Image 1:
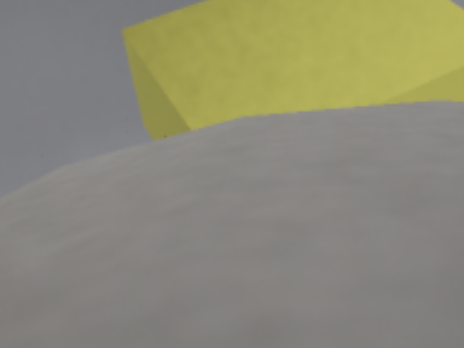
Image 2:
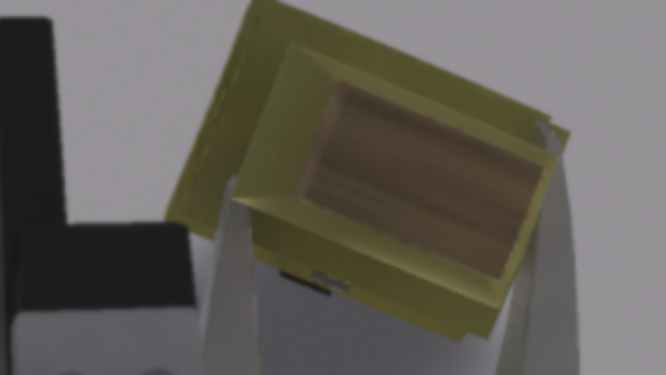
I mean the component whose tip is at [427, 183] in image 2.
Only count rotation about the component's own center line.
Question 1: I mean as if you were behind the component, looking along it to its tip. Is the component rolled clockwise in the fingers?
no
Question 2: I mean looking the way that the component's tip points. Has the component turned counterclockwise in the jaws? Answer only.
yes
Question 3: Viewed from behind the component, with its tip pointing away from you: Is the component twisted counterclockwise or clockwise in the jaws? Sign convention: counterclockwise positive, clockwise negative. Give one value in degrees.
31.0
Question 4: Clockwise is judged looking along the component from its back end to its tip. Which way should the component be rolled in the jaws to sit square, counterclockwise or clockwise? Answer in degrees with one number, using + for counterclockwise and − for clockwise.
-31.0
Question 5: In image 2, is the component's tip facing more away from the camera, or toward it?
toward
